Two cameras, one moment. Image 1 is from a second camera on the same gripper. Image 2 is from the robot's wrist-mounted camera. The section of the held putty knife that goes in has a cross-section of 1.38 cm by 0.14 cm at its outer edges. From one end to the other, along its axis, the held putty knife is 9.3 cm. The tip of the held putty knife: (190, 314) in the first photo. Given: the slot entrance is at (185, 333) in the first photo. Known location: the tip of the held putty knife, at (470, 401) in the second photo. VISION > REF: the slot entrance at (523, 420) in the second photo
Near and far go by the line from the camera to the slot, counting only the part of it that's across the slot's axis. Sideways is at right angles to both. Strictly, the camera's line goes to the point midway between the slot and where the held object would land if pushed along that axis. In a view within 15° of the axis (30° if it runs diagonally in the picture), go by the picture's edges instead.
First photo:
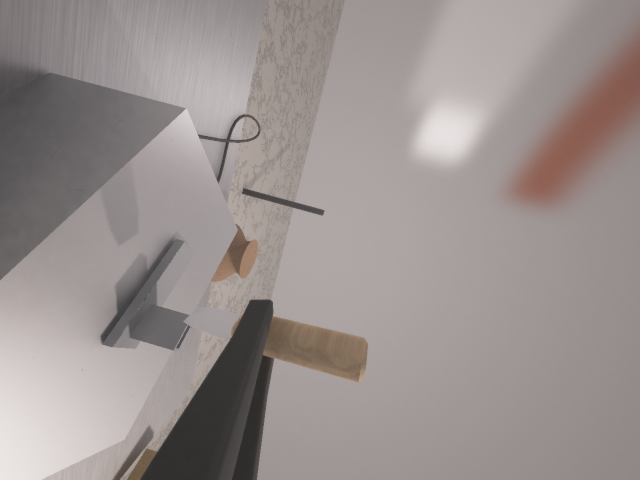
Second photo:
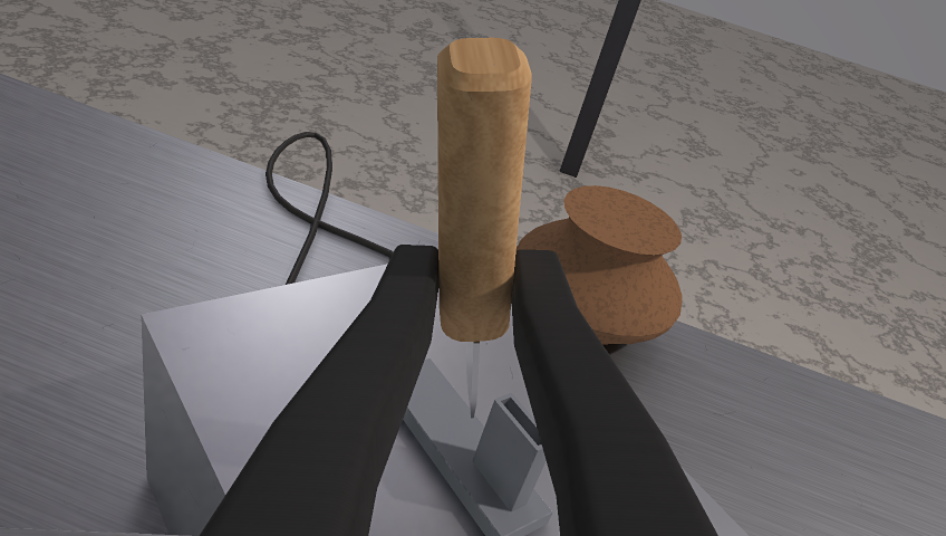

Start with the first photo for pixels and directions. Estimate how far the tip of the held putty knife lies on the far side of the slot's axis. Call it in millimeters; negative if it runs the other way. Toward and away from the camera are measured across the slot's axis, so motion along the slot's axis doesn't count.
-11.5
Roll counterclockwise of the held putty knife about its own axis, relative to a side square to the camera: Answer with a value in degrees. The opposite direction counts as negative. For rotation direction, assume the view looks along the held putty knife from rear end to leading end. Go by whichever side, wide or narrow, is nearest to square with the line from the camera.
-32
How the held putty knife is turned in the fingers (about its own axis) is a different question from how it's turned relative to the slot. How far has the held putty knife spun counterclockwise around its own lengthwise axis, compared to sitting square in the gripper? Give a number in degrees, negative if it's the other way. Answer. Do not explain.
7
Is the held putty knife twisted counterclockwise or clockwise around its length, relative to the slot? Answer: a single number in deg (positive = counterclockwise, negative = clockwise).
-29
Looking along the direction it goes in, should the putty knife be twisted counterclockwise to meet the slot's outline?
Yes.
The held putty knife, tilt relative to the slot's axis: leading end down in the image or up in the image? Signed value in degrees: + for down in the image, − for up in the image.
1
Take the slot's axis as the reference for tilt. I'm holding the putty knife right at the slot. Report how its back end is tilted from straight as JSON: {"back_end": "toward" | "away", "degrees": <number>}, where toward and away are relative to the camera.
{"back_end": "toward", "degrees": 14}
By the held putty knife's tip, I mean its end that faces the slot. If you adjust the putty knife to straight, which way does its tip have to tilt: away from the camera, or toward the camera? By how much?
Toward the camera, 14 degrees
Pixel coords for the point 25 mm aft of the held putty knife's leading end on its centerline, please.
(230, 325)
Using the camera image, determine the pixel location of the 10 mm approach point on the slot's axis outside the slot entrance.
(202, 337)
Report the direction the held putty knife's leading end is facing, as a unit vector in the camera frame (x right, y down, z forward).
[-0.96, -0.13, 0.23]
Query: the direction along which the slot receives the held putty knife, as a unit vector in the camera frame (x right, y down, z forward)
[-0.96, -0.27, 0.02]
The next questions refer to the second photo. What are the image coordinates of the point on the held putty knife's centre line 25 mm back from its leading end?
(473, 334)
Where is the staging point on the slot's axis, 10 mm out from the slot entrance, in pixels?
(535, 393)
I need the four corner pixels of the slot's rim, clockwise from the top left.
(500, 400), (510, 397), (548, 441), (538, 445)
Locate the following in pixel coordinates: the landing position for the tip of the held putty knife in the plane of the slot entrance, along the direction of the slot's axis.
(467, 409)
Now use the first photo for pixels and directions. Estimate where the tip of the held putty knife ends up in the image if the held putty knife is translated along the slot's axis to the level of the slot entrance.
(185, 313)
